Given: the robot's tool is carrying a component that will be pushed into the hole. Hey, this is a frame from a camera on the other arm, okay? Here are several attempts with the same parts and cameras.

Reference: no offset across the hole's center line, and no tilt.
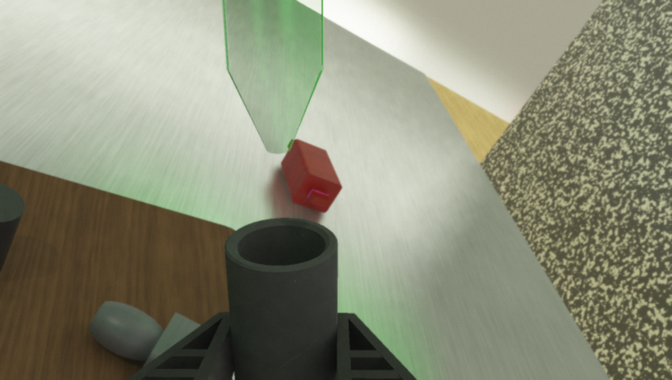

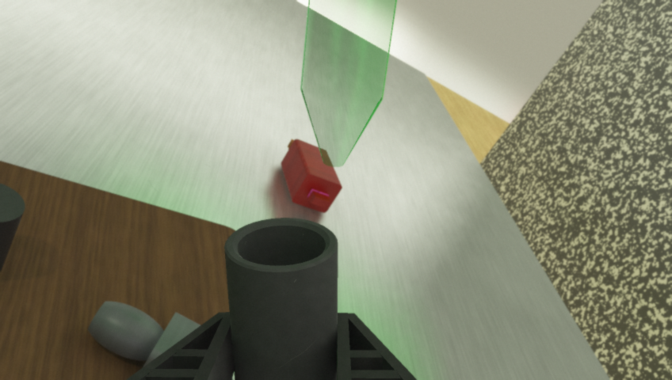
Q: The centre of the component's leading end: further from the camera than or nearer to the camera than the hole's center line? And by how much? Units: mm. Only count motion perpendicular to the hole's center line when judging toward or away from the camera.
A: Further, 12.3 mm
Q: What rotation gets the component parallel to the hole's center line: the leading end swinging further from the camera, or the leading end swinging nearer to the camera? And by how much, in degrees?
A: Further, 2°
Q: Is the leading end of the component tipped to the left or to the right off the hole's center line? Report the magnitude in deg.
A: Left, 6°
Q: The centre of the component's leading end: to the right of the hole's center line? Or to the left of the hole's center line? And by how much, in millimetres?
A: Right, 10.0 mm
